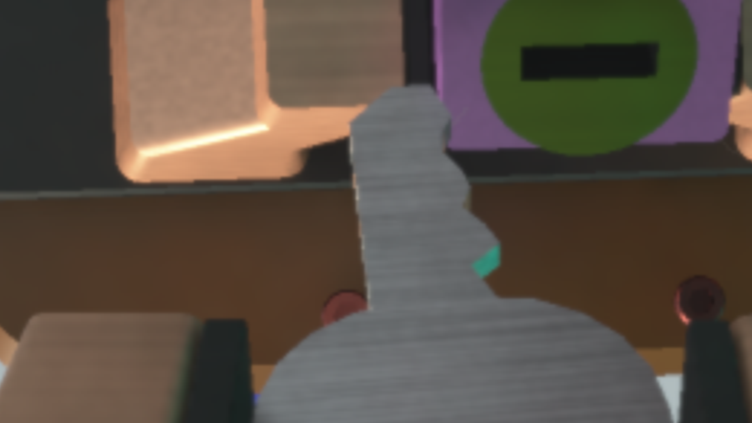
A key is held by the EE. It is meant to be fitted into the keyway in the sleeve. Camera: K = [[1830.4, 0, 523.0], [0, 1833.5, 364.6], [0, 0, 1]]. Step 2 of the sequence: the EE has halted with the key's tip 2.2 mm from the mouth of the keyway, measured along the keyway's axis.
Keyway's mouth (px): (589, 61)
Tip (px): (410, 97)
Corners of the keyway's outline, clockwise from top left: (521, 45), (659, 41), (656, 76), (520, 80)
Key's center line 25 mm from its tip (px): (456, 400)
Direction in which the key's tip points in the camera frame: [-0.14, -0.76, 0.63]
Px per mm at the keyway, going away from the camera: 13.5
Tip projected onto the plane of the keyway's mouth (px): (408, 80)
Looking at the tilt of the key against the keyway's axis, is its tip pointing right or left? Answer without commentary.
Left
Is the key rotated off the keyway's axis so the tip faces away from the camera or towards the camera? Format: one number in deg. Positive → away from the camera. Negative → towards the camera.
-11.3
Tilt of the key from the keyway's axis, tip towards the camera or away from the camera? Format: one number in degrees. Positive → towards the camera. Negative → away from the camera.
+11.3
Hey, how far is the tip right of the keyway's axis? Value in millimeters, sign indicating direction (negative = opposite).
-11.8
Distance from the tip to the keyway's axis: 11.8 mm
